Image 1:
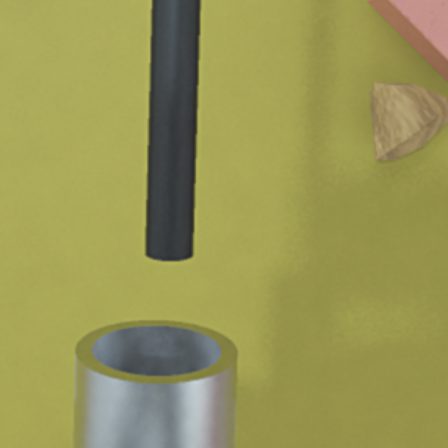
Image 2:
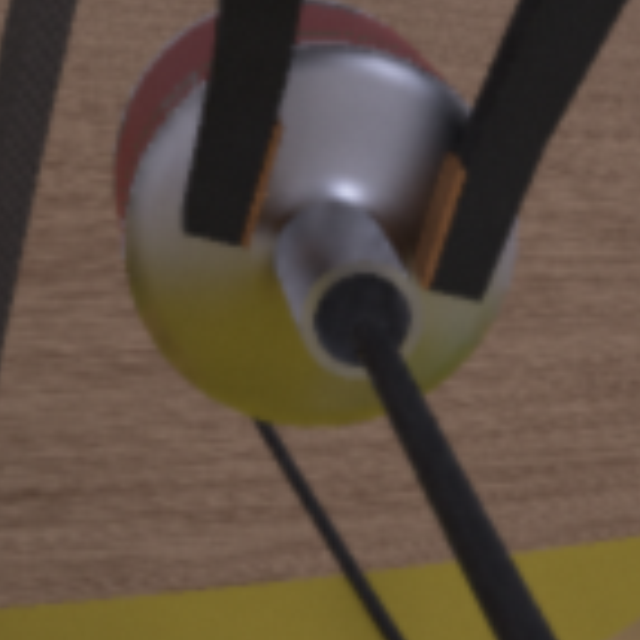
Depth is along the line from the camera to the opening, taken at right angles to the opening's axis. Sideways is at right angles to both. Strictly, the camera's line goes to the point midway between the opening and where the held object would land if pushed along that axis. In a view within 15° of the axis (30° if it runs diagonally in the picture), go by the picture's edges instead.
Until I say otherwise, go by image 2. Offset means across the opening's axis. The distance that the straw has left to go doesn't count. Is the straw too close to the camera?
Yes.
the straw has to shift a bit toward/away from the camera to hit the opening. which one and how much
away, 2 mm
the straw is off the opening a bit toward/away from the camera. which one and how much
toward, 2 mm
